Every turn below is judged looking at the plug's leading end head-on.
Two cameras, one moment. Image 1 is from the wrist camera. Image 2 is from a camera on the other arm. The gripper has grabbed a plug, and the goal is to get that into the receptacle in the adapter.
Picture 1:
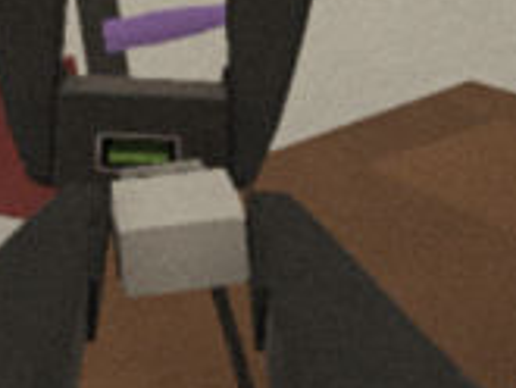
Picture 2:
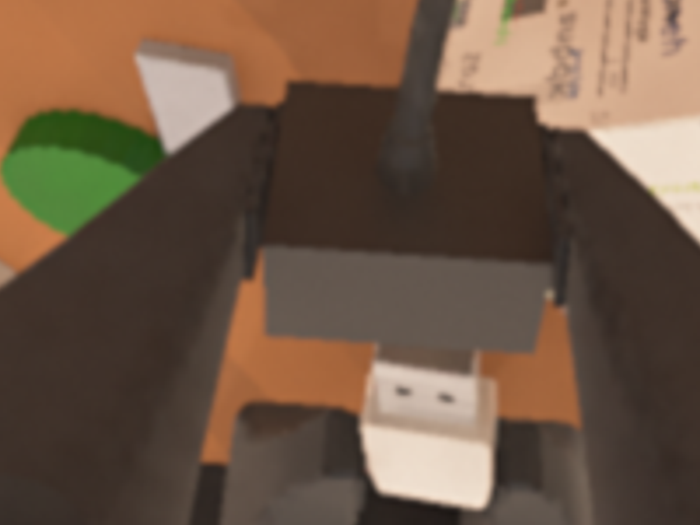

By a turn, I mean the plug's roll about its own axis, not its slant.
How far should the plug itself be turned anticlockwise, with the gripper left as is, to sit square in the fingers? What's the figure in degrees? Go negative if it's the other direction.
7.7
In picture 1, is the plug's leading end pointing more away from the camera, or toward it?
Away
